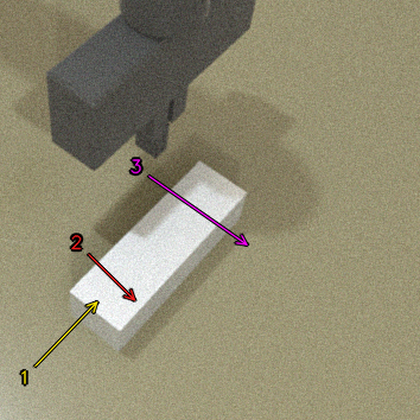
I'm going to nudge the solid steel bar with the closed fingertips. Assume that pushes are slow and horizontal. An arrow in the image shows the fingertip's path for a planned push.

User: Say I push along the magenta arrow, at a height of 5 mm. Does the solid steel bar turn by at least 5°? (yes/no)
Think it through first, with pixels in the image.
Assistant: The push goes from (149, 176) to (246, 244).
In the image, it goes mostly right.
The center of mass is at (160, 252). Projected to the push's height, it's at (159, 260).
The push's line passes above the center of mass.
Pushing right, above the center of mass, turns it clockwise.
Answer: yes
